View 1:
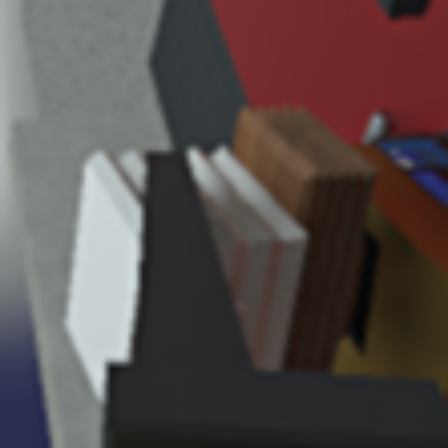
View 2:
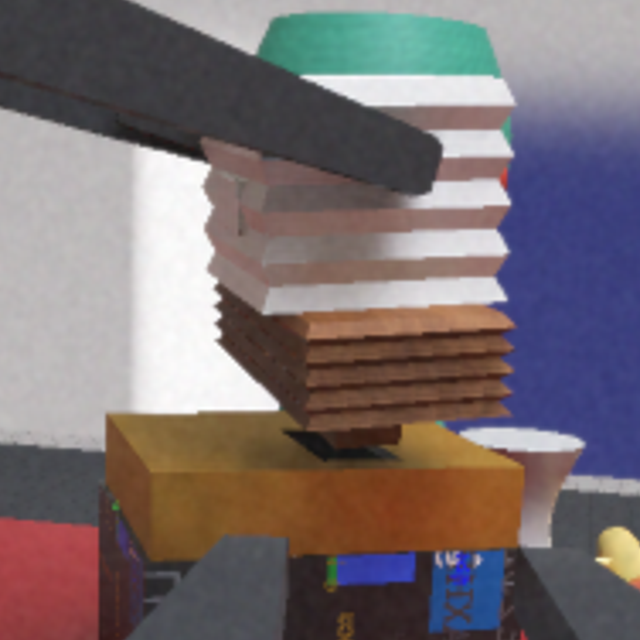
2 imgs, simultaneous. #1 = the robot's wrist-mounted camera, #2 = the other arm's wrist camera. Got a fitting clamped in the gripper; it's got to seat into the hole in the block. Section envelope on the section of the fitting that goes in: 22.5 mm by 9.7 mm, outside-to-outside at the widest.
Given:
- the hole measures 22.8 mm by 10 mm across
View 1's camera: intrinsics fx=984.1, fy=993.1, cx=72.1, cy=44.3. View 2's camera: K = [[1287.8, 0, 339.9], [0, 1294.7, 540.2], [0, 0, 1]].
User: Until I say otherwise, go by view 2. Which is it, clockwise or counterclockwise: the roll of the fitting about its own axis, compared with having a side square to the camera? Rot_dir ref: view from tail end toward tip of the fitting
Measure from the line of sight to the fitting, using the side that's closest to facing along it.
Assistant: Counterclockwise
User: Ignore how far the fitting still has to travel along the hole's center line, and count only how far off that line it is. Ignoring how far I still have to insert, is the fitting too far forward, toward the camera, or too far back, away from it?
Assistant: It's too far forward.
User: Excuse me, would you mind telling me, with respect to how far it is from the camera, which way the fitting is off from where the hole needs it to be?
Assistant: Too near the camera
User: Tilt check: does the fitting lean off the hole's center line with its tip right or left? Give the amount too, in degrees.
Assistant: Right, 3°
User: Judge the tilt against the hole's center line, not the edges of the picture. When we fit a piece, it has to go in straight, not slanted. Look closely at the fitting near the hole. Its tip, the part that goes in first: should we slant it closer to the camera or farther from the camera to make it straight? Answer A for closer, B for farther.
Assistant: A
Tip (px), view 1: [344, 275]
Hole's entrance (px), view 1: [357, 284]
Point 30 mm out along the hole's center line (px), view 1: [207, 298]
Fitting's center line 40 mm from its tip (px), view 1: [146, 288]
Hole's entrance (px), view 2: [338, 444]
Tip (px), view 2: [344, 427]
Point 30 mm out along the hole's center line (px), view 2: [348, 238]
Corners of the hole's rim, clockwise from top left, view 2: [286, 430], [347, 430], [395, 458], [328, 459]
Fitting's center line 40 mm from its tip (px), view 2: [345, 144]
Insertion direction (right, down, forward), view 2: [-0.05, 0.97, 0.25]
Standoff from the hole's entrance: 2.9 mm
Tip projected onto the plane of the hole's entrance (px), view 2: [343, 446]
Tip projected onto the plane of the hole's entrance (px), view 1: [358, 273]
